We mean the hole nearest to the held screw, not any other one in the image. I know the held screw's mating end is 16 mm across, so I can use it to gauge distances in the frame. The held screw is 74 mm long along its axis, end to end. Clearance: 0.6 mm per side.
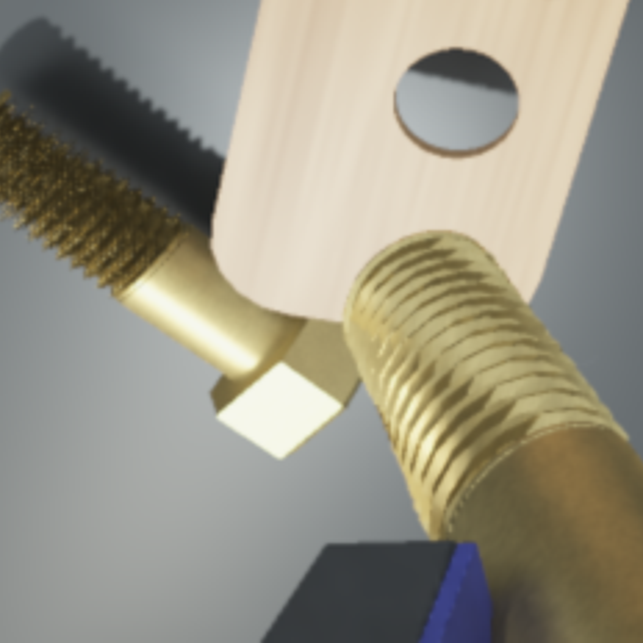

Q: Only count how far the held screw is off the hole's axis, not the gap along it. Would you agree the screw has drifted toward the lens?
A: No

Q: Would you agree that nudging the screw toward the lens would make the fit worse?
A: No

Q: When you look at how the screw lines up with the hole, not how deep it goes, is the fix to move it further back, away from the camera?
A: No

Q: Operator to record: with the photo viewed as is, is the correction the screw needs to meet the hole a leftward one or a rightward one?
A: Leftward

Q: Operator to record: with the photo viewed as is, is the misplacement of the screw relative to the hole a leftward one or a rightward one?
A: Rightward

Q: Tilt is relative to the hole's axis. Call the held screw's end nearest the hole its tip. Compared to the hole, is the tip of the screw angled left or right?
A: Left.

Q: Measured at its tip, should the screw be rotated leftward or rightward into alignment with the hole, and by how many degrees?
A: Rightward, 19.9°

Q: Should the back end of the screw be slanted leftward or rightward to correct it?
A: It should be slanted leftward.

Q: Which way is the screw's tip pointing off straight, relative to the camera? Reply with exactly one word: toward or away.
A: away
